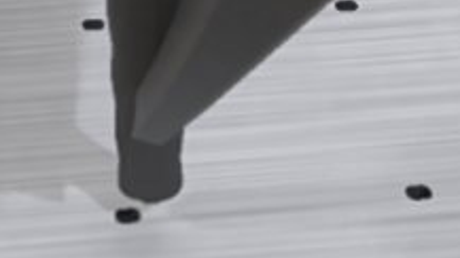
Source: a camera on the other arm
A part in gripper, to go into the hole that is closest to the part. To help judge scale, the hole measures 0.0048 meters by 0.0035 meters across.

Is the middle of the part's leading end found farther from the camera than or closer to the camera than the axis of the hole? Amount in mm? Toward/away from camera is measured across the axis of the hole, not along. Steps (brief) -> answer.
Tip at (150, 197), hole at (127, 215)
Gap along the axis ≈ 4.6 mm
Pushed straight in, it lands at (148, 213)
Its miss has a component of 4.5 px farther from the camera
Scale that way ≈ 4.22 px/mm
Offset = 4.5 / 4.22 = 1.1 mm
So: Farther, 1.1 mm
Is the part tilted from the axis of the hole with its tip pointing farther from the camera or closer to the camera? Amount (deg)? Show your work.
Tip at (150, 197)
30 mm back along its center line: (148, 90)
If it were straight, that would be at (164, 79)
The difference has a component of 11.5 px closer to the camera
At about 4.47 px/mm, that's 11.5 / 4.47 = 2.6 mm
Its rear end leans asin(2.6 / 30) = 5° that way, so its tip points farther from the camera
So: Farther, 5°
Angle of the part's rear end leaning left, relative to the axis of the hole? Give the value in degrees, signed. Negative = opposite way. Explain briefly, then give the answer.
Tip at (150, 197)
30 mm back along its center line: (148, 90)
If it were straight, that would be at (164, 79)
The difference has a component of 15.0 px left
At about 6.31 px/mm, that's 15.0 / 6.31 = 2.4 mm
Its rear end leans asin(2.4 / 30) = 5° that way, so its tip points right
So: +5
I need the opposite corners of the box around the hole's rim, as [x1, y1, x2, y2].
[114, 208, 140, 223]
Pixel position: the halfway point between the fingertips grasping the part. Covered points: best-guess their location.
(151, 77)
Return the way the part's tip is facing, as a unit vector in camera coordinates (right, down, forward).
[0.12, 0.53, 0.84]
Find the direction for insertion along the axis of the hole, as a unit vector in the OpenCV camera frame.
[0.03, 0.59, 0.81]
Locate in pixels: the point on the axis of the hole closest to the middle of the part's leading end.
(129, 200)
